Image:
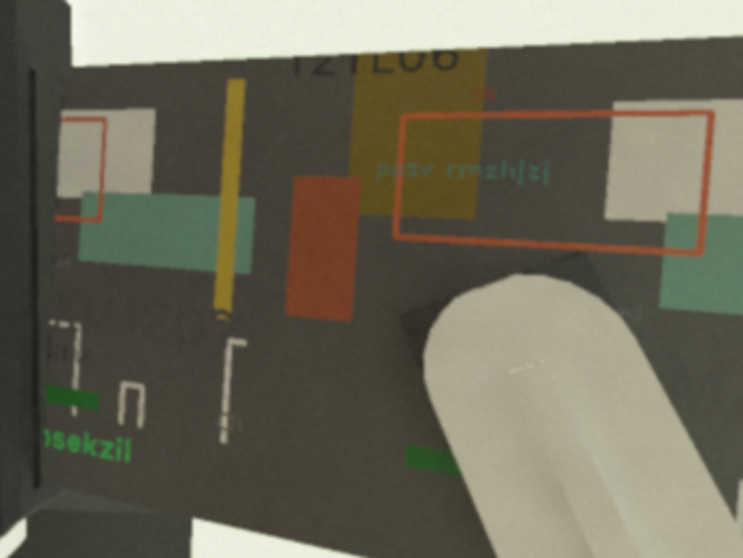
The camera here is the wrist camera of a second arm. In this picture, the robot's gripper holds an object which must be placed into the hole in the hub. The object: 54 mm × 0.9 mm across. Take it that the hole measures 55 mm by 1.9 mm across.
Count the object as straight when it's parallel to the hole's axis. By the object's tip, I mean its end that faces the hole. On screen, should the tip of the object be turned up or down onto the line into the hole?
down
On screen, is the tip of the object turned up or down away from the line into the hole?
up
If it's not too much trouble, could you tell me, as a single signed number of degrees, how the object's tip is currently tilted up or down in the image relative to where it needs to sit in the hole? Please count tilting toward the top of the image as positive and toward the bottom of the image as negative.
+4°
